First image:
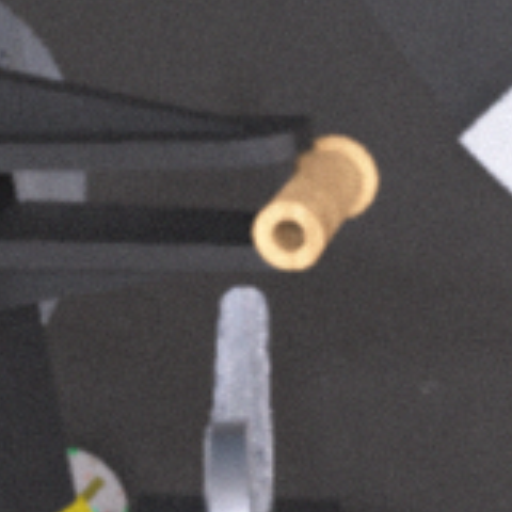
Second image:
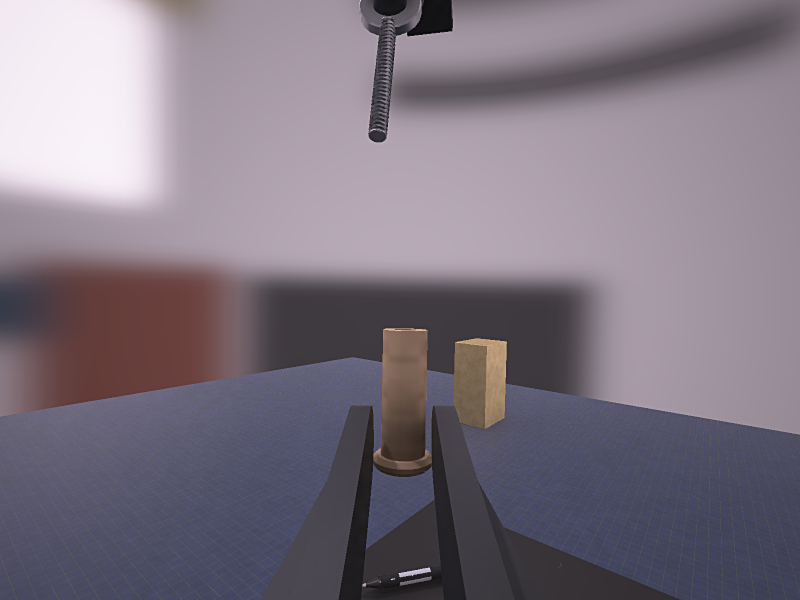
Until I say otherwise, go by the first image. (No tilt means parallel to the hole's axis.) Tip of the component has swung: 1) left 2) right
1
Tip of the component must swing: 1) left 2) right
2
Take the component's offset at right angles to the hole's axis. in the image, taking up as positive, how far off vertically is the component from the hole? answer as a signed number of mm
+7.8 mm
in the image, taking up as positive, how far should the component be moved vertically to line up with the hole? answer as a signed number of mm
-7.8 mm
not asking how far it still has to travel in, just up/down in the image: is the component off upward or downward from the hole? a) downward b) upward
b
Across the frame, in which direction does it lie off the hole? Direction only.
right
